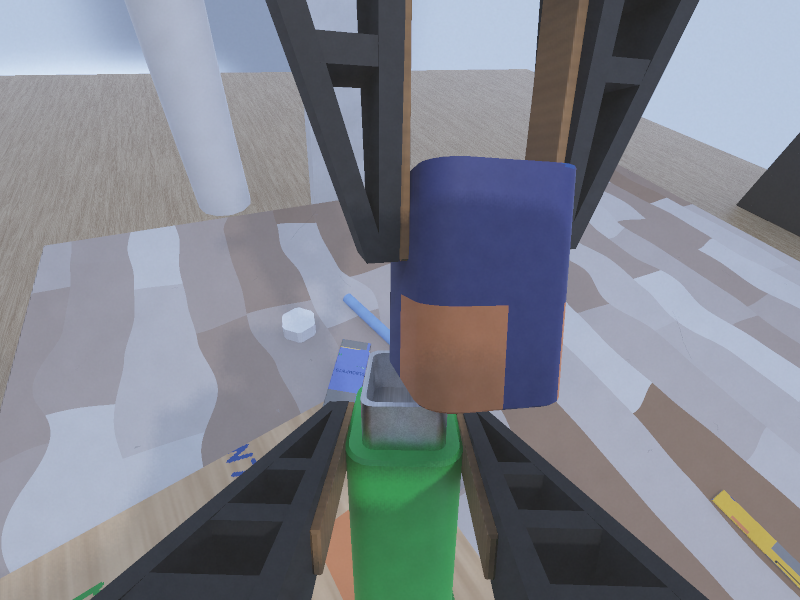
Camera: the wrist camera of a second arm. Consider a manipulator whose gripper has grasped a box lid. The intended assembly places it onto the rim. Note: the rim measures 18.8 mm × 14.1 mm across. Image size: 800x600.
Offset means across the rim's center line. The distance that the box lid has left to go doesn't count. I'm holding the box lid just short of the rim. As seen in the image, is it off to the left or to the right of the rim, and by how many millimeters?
To the right, 9.1 mm
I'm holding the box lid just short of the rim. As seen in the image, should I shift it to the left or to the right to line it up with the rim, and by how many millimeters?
To the left, 9.1 mm
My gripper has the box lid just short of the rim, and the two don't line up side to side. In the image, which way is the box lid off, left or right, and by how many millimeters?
Right, 9.1 mm
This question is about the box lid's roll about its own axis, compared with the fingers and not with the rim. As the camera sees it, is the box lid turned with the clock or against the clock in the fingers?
with
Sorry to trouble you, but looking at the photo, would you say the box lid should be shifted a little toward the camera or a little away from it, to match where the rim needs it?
away
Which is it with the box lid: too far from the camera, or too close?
Too close to the camera, 11.1 mm.
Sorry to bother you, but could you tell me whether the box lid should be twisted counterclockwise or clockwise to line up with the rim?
Clockwise
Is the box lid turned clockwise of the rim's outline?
No.
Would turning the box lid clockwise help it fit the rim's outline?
Yes.
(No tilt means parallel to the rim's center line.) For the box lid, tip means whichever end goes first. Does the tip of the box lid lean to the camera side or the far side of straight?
It leans to the camera side, by 12°.
